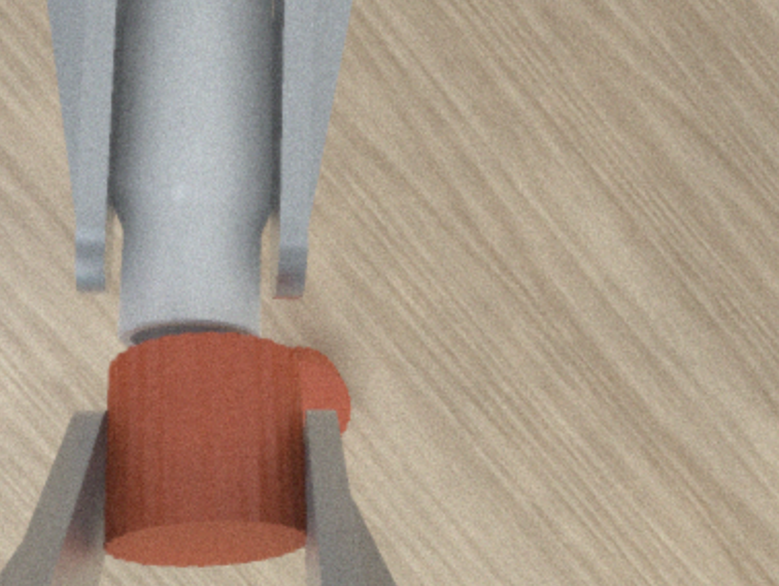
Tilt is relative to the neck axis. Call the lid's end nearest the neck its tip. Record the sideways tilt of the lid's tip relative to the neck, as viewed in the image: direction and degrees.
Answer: Left, 2°
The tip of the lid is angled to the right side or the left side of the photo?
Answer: It is angled to the left side.
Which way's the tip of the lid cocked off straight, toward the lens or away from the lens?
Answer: Away
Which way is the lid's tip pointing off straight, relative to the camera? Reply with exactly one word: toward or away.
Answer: away
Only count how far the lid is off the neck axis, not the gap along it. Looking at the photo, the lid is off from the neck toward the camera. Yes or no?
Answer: Yes
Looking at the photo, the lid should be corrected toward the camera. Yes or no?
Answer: No
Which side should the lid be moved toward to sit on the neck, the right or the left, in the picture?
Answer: left
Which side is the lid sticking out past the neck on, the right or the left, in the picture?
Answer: right
